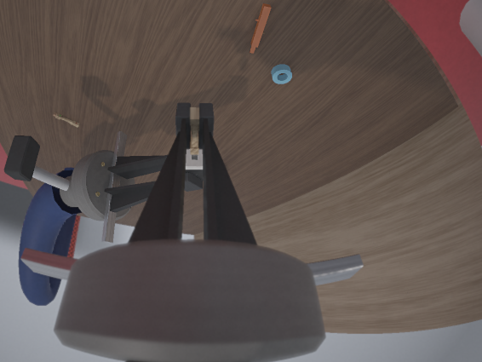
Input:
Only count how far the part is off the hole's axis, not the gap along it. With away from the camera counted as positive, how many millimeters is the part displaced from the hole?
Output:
-1.6 mm
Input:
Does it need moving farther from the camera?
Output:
Yes.
